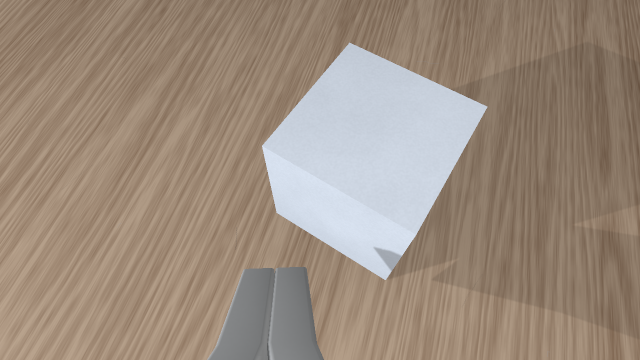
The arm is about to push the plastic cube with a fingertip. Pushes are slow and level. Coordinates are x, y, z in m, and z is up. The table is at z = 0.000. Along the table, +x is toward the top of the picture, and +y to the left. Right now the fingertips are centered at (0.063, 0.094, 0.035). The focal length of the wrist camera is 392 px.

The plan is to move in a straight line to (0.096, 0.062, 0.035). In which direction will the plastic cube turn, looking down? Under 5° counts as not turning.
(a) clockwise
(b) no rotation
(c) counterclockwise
c
